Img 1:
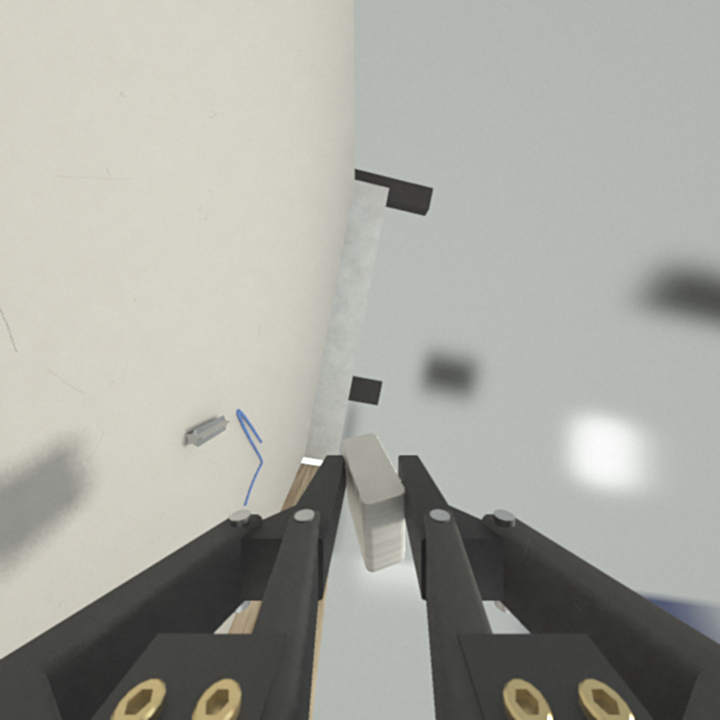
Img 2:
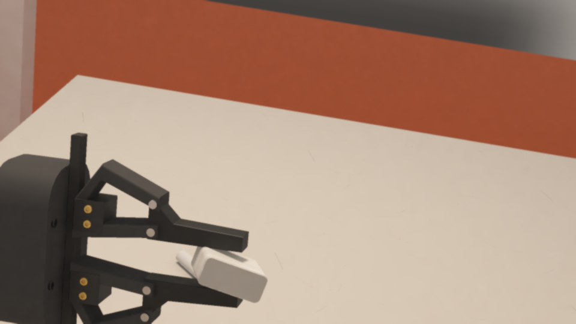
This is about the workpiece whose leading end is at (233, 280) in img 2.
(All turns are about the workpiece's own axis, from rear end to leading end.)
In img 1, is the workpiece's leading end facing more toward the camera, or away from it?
Away
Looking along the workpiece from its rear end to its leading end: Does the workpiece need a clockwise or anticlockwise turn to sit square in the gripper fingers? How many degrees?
18° clockwise
